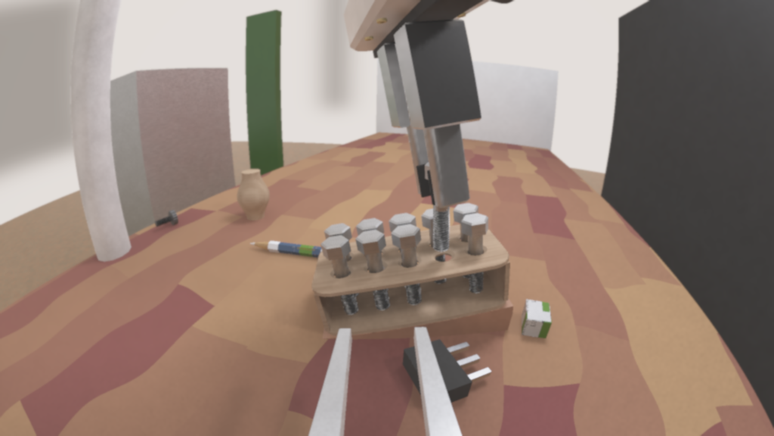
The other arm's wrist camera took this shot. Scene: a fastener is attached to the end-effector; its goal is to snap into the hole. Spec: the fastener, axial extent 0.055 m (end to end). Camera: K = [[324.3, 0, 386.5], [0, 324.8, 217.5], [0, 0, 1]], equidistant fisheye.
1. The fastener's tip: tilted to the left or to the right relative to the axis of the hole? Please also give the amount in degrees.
Left, 5°
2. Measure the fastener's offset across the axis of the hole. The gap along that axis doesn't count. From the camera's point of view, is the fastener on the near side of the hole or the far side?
The near side.
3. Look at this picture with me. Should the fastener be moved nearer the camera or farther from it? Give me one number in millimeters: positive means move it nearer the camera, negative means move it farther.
-5.3 mm
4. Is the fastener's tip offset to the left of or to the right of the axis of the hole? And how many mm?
Left, 0.9 mm
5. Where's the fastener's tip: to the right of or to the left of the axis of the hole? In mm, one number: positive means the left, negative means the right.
0.9
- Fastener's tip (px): (441, 247)
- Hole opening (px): (443, 255)
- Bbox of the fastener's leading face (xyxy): [433, 243, 448, 252]
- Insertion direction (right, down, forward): [0.14, 0.91, 0.38]
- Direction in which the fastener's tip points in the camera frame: [0.07, 0.89, 0.45]
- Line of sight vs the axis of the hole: 60°
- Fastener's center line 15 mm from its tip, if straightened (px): (439, 225)
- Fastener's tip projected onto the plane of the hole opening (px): (442, 260)
